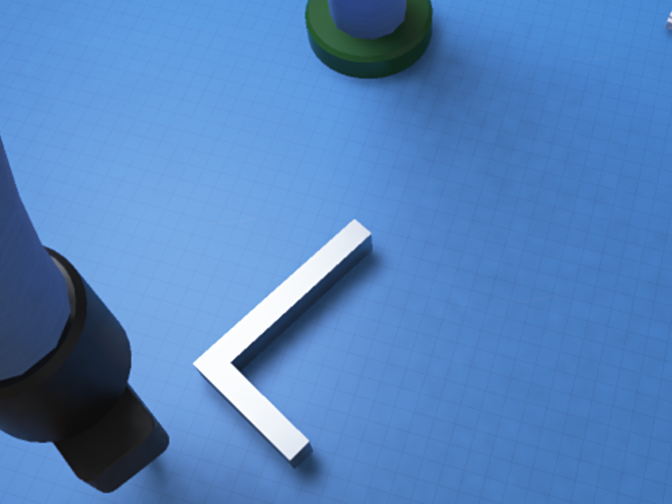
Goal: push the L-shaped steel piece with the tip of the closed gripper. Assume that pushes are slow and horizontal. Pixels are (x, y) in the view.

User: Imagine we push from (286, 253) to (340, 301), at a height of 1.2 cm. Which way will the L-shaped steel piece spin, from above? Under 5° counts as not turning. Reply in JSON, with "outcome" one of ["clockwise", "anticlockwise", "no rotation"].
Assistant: {"outcome": "clockwise"}
